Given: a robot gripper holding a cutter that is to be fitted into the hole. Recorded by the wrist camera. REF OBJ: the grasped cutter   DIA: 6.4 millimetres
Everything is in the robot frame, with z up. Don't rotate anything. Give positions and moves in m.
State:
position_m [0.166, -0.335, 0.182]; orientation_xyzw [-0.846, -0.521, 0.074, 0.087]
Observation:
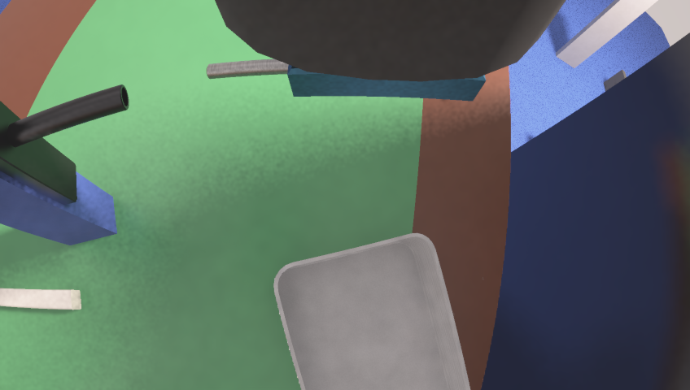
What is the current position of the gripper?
[0.166, -0.335, 0.182]
